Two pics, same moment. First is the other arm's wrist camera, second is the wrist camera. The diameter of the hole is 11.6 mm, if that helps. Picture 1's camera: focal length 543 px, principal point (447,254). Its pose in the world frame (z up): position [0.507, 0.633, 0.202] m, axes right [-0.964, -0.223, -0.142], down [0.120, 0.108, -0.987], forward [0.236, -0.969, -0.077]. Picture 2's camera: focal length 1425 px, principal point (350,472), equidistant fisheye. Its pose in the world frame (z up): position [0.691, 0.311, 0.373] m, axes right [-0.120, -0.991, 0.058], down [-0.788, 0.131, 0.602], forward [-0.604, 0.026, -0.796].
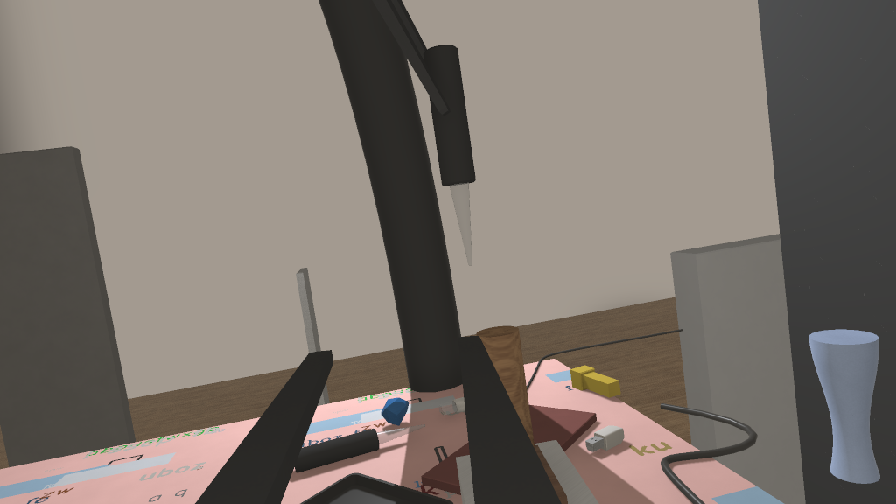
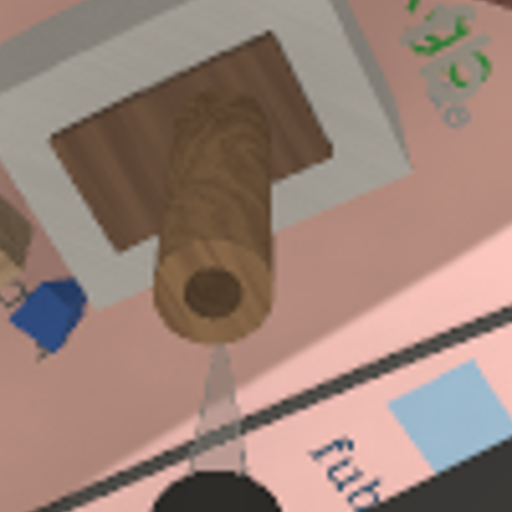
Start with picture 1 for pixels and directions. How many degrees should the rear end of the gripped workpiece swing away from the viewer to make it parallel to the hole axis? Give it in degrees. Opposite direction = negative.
0
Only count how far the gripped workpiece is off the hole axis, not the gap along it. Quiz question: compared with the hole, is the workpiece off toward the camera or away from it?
Away from it
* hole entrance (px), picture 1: (497,331)
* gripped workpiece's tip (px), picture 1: (470,265)
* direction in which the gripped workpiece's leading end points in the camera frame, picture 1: [0.14, 0.99, 0.08]
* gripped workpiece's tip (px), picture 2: (221,347)
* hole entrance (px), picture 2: (213,293)
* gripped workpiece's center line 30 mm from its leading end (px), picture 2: (218,453)
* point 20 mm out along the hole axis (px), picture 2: (210,348)
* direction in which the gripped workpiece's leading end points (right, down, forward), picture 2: [-0.06, -0.60, 0.80]
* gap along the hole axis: 37.7 mm
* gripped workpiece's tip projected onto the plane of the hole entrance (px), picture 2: (224,242)
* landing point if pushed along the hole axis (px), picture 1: (479,331)
